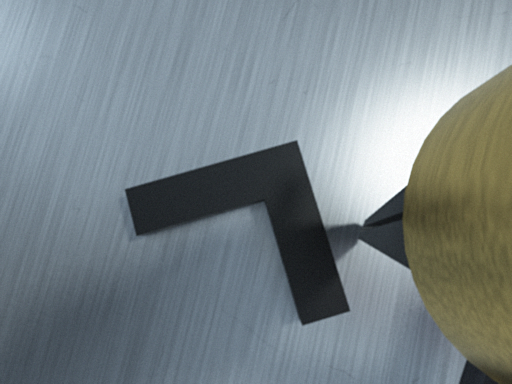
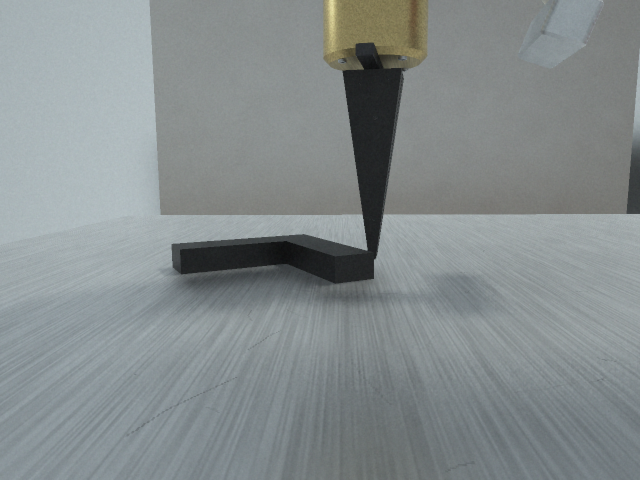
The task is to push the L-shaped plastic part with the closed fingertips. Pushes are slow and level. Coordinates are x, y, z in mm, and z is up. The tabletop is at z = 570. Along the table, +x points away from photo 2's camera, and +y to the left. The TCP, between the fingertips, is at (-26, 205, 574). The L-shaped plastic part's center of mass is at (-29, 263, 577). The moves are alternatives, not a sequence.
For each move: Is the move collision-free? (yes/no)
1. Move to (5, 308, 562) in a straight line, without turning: no
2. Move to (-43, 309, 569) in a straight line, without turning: no
